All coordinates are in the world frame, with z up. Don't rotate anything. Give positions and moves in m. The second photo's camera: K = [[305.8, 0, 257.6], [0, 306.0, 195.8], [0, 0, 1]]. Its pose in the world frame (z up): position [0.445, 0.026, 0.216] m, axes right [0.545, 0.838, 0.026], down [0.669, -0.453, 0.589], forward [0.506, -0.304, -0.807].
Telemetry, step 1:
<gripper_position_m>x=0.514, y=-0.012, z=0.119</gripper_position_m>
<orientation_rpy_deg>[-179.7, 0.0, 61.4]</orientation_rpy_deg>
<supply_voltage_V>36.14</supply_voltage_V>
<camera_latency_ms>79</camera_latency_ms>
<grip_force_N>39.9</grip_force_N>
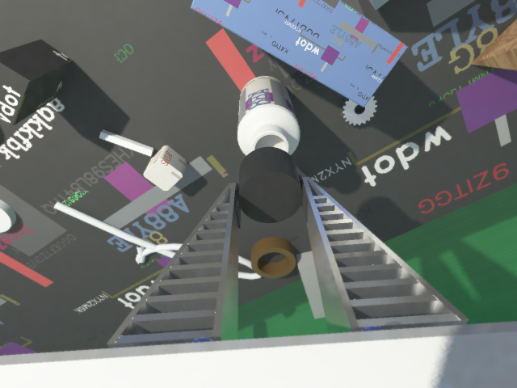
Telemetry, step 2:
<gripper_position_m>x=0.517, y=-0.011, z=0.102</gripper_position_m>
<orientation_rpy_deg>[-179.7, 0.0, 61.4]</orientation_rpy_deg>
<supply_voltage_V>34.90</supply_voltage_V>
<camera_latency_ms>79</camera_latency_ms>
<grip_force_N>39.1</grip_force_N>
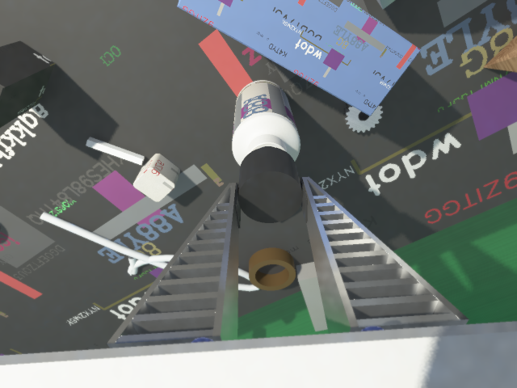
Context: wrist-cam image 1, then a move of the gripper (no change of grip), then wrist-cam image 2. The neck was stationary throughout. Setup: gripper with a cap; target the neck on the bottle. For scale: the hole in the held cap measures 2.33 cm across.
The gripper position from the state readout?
x=0.517, y=-0.011, z=0.102

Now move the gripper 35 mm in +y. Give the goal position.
x=0.517, y=0.024, z=0.102

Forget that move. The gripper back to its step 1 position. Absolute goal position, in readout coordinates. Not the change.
x=0.514, y=-0.012, z=0.119

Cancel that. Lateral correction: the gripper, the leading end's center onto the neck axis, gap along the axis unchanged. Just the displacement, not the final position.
x=0.000, y=0.001, z=0.000
